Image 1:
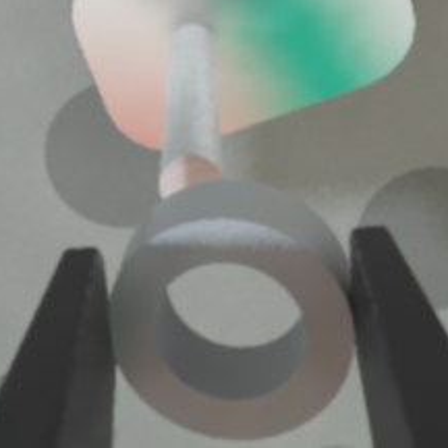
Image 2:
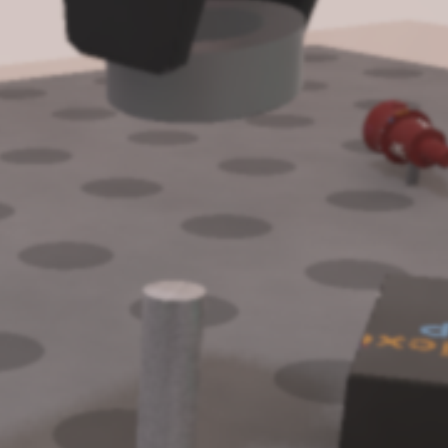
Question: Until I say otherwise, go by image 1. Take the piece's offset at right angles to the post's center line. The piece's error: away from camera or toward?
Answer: Toward the camera.

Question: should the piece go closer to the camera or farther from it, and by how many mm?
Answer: farther from the camera, 0.6 mm

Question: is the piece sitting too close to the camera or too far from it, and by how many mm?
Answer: too close to the camera, 0.6 mm

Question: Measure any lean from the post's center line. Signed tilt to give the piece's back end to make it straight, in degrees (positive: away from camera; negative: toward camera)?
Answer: -2°

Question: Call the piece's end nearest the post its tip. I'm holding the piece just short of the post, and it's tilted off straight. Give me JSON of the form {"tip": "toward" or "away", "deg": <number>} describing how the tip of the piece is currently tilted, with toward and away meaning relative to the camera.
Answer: {"tip": "toward", "deg": 2}

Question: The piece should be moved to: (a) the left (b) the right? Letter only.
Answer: a

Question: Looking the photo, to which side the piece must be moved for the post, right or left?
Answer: Left

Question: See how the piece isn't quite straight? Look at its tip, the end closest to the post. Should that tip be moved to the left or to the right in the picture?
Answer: Left

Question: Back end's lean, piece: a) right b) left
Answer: b
